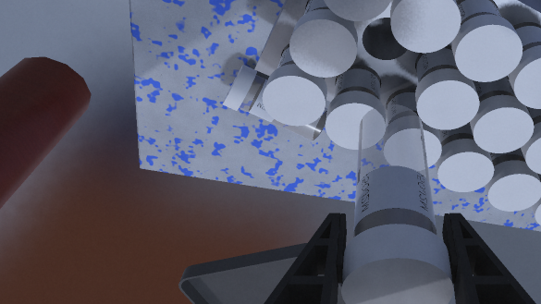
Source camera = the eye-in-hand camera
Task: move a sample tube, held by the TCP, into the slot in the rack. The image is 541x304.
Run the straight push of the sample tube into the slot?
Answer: Yes. It's lined up and straight, so push it straight in.
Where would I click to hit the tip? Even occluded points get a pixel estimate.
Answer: (390, 127)
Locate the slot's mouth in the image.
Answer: (386, 39)
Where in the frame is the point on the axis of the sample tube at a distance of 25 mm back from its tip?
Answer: (392, 173)
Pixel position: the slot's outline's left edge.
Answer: (362, 40)
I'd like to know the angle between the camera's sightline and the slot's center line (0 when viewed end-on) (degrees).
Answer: 29
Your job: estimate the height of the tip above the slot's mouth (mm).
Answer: 74.6
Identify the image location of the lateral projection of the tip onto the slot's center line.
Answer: (389, 128)
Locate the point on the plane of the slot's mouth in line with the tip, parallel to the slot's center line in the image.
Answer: (387, 39)
